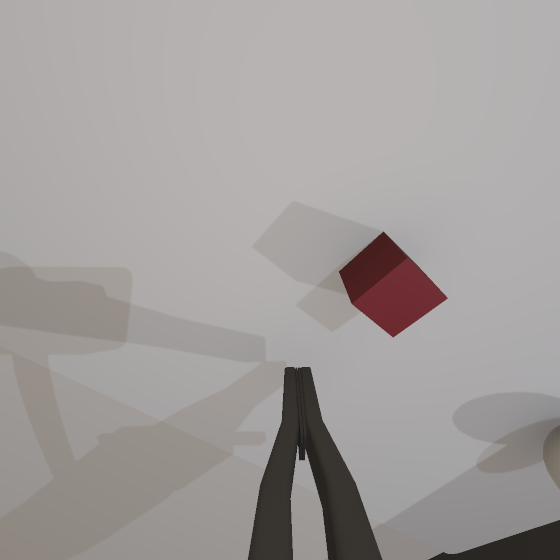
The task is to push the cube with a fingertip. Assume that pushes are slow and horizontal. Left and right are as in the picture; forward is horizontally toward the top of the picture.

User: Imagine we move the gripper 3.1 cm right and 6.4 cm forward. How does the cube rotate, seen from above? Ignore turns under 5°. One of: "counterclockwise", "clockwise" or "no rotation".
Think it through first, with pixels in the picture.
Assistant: The push goes from (297, 379) to (380, 270).
In the picture, it goes mostly up.
The center of mass is at (388, 283).
The push's line passes left of the center of mass.
Pushing up, left of the center of mass, turns it clockwise.
Answer: clockwise

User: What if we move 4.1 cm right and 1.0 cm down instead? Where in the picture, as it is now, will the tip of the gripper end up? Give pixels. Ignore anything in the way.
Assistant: (372, 364)

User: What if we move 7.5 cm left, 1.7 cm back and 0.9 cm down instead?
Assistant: (162, 389)

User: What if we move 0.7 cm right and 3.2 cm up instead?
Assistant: (319, 442)

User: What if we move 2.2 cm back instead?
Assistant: (296, 407)
